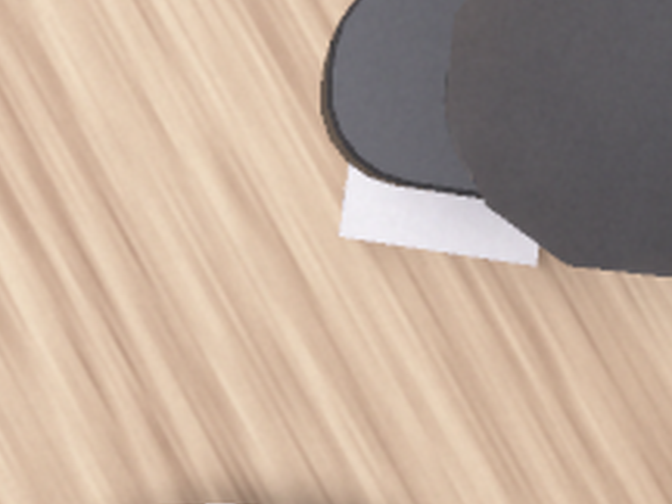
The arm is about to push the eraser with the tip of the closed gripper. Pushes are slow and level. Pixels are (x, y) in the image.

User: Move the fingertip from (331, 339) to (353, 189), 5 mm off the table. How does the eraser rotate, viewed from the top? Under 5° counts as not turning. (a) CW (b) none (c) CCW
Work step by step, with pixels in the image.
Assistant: In the image, it goes mostly up.
The center of mass is at (441, 211).
The push's line passes left of the center of mass.
Pushing up, left of the center of mass, turns it clockwise.
Answer: a
